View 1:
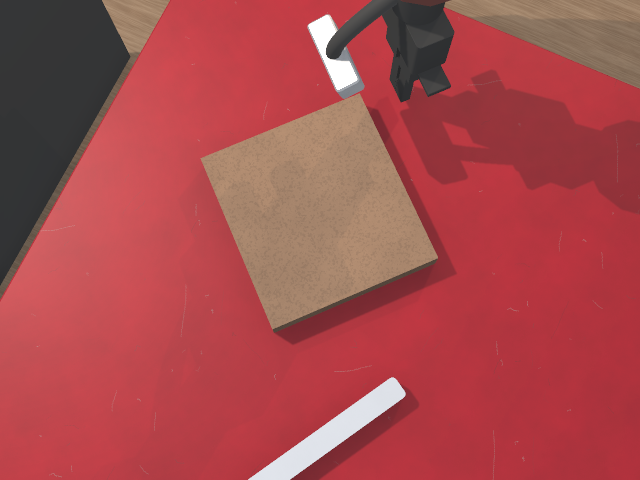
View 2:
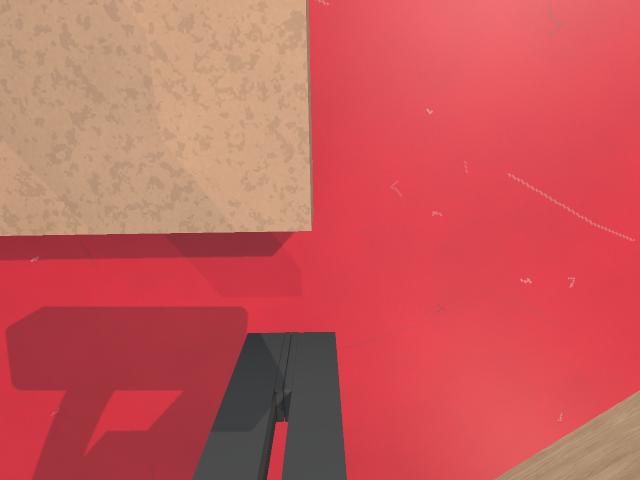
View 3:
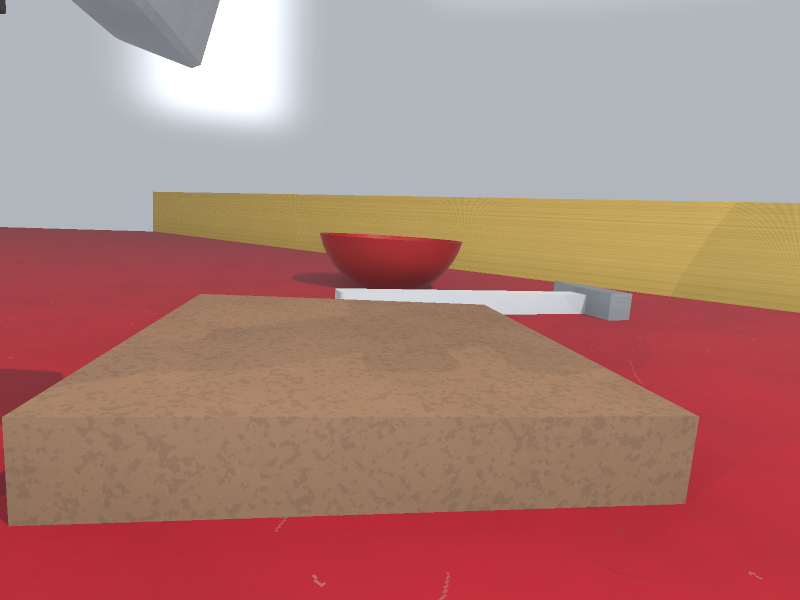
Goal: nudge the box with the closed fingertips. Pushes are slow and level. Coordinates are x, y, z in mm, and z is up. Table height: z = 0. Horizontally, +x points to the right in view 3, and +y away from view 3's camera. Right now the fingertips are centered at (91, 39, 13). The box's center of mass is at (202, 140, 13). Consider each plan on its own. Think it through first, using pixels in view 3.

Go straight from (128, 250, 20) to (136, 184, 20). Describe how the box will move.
Center of mass: (359, 362)
Path: (258, 297) to (237, 317)
Looking along the push, its line passes 60 mm right of the center of mass.
Pushing on the right turns it counterclockwise.
Answer: It slides, and turns counterclockwise by about 15° (seen from above).

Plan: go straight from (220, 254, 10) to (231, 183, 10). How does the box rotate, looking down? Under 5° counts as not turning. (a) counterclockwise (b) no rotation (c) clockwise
Center of mass: (359, 362)
Path: (401, 319) to (423, 347)
Looking along the push, its line passes 36 mm left of the center of mass.
Pushing on the left turns it clockwise.
Answer: c

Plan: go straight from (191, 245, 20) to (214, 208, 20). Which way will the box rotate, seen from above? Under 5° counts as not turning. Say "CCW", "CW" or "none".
Center of mass: (359, 362)
Path: (356, 304) to (391, 318)
Looking along the push, its line passes 46 mm left of the center of mass.
Pushing on the left turns it clockwise.
Answer: CW

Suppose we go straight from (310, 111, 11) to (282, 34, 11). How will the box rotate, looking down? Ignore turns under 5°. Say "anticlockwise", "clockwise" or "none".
Center of mass: (359, 362)
Path: (647, 407) to (693, 530)
Looking along the push, its line passes 112 mm left of the center of mass.
Pushing on the left turns it clockwise.
Answer: clockwise
